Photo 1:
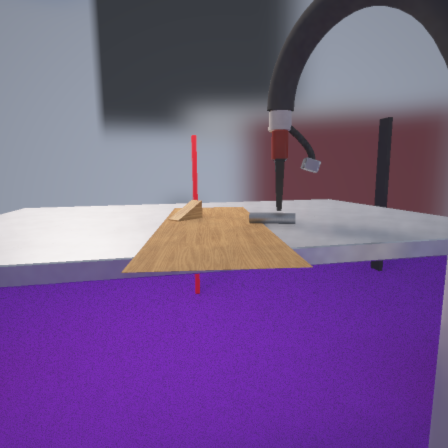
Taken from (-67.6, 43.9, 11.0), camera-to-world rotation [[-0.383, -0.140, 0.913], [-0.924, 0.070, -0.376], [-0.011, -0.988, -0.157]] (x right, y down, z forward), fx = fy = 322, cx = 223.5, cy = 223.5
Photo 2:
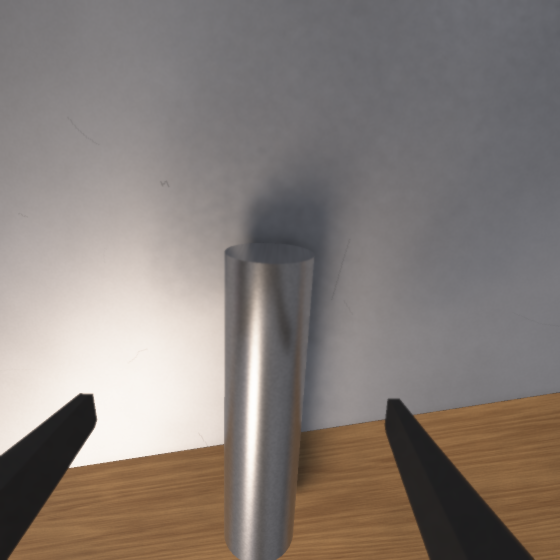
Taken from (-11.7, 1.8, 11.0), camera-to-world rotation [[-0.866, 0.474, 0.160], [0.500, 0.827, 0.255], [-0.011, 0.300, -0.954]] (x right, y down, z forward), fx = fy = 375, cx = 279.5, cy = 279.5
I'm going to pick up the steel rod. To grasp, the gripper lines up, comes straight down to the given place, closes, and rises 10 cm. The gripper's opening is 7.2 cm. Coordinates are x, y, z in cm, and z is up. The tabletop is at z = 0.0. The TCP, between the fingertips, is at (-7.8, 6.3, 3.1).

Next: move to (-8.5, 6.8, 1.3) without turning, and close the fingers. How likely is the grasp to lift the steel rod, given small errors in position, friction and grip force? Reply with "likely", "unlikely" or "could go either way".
could go either way
